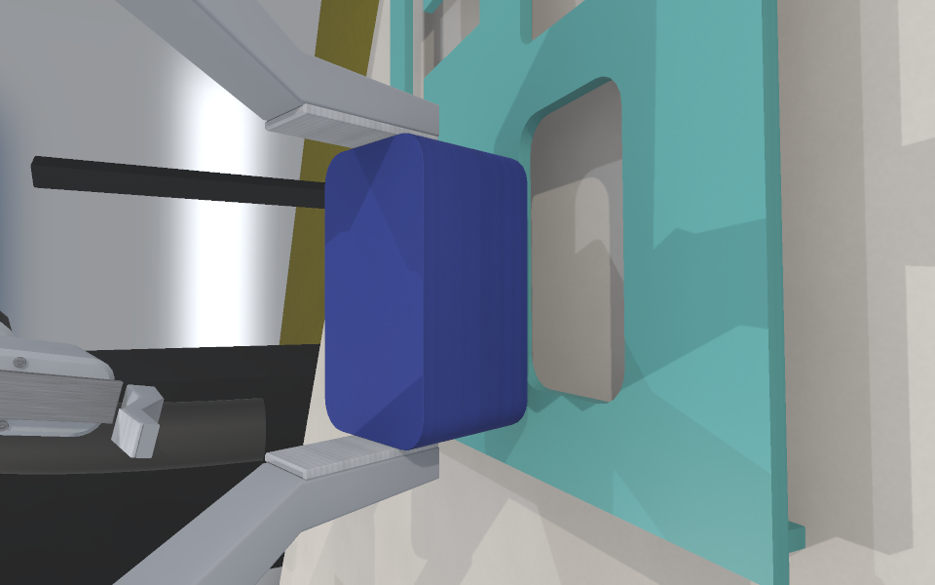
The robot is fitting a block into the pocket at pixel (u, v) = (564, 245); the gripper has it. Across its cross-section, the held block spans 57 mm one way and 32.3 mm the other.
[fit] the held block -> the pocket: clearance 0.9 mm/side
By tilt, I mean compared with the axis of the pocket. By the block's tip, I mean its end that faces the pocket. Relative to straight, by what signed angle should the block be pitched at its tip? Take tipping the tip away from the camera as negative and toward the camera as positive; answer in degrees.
+19°
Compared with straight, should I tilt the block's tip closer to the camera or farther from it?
Closer to the camera.
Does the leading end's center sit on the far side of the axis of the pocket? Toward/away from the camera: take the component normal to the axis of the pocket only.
yes
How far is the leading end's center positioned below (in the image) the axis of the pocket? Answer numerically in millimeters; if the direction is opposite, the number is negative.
10.3
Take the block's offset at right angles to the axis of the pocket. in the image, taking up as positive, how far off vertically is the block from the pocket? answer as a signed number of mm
-10.3 mm
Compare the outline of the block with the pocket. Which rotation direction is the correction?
Counterclockwise
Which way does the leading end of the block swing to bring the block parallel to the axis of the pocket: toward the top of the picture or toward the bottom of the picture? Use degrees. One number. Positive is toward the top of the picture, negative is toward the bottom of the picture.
0
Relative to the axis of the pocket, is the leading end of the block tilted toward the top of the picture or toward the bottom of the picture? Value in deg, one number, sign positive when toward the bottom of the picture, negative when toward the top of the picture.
0
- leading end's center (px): [472, 291]
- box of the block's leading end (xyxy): [426, 153, 527, 429]
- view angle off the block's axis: 45 degrees
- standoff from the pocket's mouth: 8.3 mm
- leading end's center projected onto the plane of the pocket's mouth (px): [504, 292]
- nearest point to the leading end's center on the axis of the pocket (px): [528, 243]
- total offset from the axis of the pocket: 25.4 mm
